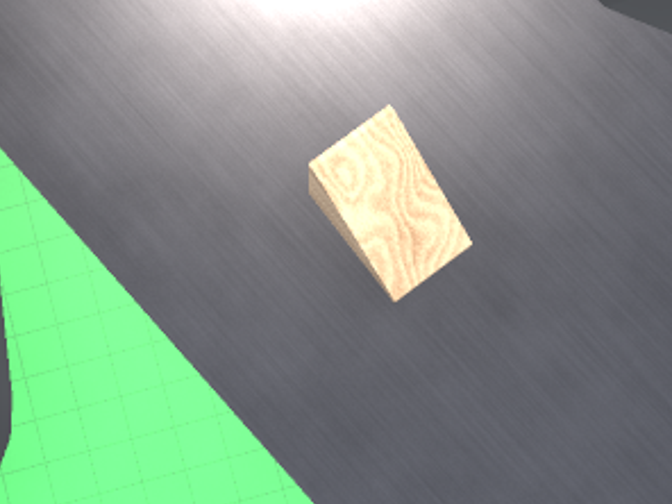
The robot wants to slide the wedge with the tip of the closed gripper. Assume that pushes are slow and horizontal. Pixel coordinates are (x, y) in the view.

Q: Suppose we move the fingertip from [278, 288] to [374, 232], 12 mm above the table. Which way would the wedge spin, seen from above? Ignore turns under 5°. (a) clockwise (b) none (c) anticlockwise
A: c

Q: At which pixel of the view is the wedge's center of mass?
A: [379, 194]

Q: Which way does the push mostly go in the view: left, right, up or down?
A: right
